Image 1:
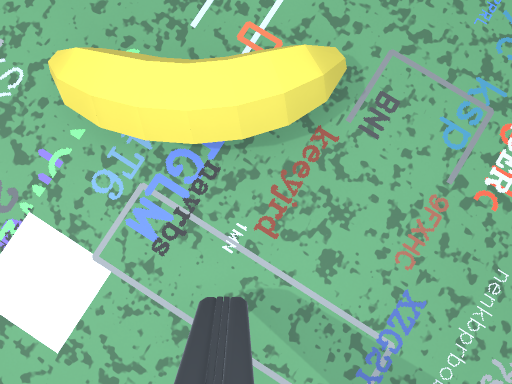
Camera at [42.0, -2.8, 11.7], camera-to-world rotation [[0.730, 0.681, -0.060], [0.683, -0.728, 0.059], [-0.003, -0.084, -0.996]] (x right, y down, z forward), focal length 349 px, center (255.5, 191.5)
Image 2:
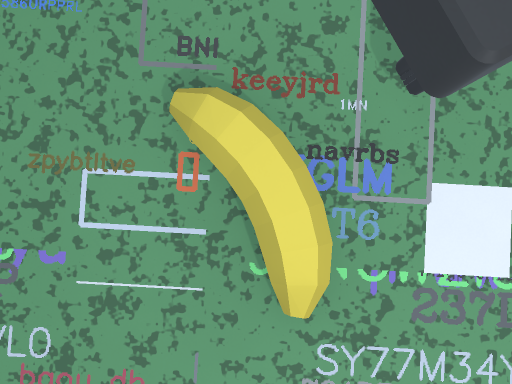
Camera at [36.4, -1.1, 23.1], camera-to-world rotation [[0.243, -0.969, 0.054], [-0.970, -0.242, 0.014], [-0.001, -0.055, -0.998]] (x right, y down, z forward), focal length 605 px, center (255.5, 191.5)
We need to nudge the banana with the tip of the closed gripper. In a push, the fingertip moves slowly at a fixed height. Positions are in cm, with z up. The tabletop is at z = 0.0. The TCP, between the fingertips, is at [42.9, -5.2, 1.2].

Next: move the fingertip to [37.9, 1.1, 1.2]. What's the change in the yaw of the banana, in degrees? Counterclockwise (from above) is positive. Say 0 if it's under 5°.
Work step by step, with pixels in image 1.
The push goes from [223, 302] to [245, 42].
In image 1, it goes mostly up.
The center of mass is at [194, 90].
The push's line passes right of the center of mass.
Pushing up, right of the center of mass, turns it counterclockwise.
Answer: 38
